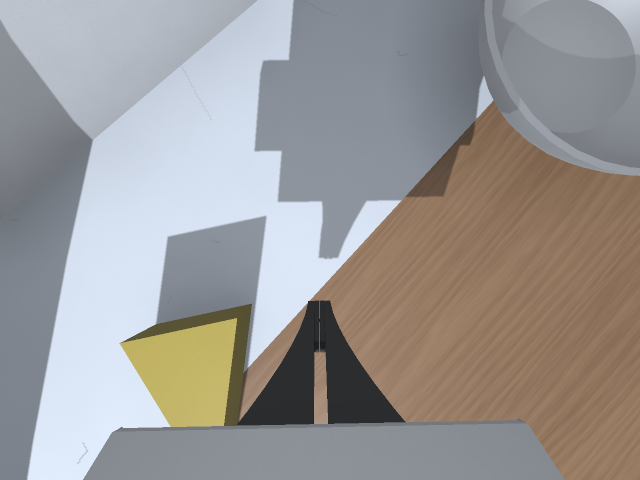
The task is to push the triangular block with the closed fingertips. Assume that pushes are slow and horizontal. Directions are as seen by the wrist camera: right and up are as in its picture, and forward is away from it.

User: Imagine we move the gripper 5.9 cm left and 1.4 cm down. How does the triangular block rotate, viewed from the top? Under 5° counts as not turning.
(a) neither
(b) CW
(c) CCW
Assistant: c
